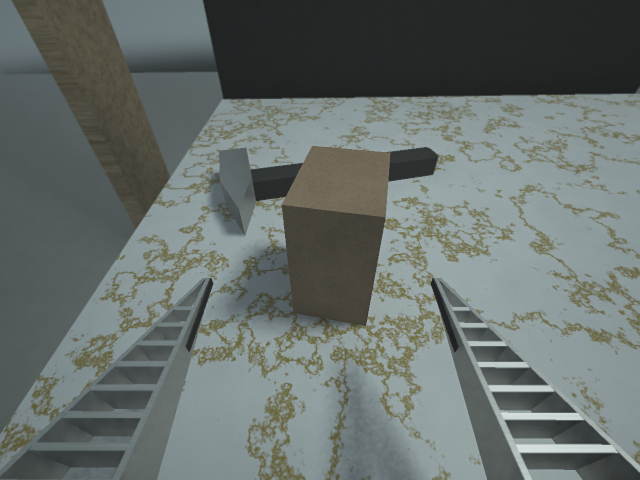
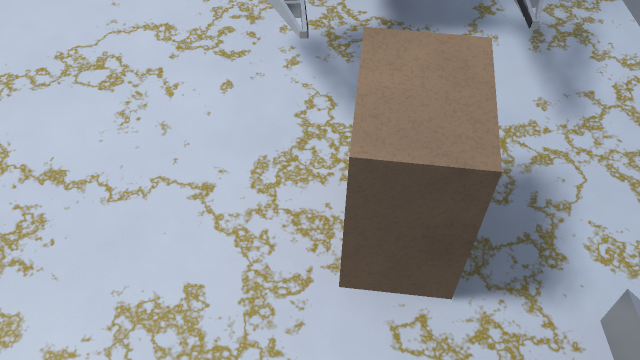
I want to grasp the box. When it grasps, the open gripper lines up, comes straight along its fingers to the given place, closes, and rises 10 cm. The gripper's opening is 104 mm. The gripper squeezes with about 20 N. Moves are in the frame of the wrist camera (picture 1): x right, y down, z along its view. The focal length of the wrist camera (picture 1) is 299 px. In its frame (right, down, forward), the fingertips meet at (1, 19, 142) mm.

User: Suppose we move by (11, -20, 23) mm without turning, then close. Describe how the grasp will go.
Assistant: It slips out as the fingers close.

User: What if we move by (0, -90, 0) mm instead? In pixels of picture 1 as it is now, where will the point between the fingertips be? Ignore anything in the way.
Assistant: (321, 90)

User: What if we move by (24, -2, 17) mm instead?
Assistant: (366, 271)

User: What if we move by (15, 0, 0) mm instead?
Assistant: (353, 280)

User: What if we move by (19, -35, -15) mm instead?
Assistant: (365, 203)

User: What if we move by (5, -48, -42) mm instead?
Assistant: (338, 153)

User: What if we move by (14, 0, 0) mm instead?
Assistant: (351, 280)

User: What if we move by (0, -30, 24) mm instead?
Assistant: (321, 221)

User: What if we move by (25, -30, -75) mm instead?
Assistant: (435, 193)
